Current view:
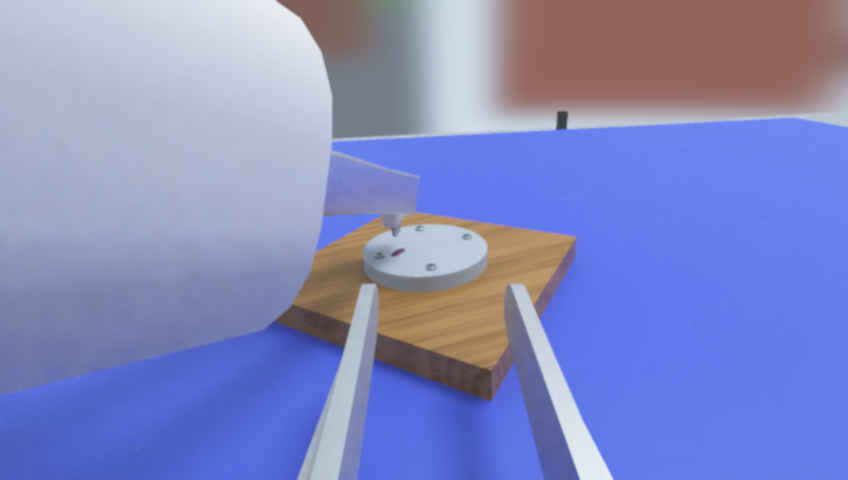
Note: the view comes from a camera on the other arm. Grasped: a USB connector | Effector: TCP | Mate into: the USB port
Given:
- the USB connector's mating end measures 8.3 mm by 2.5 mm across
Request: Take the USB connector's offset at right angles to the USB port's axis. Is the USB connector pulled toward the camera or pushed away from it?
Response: pushed
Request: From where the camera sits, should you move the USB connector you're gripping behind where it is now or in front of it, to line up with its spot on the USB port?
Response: In front
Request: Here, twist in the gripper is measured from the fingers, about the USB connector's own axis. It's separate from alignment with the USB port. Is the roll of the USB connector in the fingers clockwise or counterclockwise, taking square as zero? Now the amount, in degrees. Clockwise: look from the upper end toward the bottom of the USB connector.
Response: Hard to tell from this view: somewhere between 5° counterclockwise and 35° counterclockwise. A closer look or another angle would help.
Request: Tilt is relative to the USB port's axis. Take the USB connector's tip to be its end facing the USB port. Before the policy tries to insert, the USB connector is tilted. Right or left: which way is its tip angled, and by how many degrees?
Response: Right, 6 degrees
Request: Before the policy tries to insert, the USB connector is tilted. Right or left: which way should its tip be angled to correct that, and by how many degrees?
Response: Left, 6 degrees
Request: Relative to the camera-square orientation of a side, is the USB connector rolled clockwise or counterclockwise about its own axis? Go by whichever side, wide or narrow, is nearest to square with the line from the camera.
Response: clockwise
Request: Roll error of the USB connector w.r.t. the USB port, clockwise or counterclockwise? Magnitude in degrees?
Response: Can't tell exactly from this view: somewhere between 5° counterclockwise and 35° counterclockwise. I'd look again from closer, or from another side.
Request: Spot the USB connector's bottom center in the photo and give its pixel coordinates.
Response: (396, 233)
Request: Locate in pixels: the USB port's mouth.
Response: (398, 252)
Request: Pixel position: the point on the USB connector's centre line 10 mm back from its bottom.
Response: (393, 216)
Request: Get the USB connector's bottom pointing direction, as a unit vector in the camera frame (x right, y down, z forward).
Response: [0.14, 0.88, 0.46]
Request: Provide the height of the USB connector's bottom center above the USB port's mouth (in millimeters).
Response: 9.1 mm
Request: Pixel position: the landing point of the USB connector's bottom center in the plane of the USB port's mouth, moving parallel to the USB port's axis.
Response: (398, 249)
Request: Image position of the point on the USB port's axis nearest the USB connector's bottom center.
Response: (396, 236)
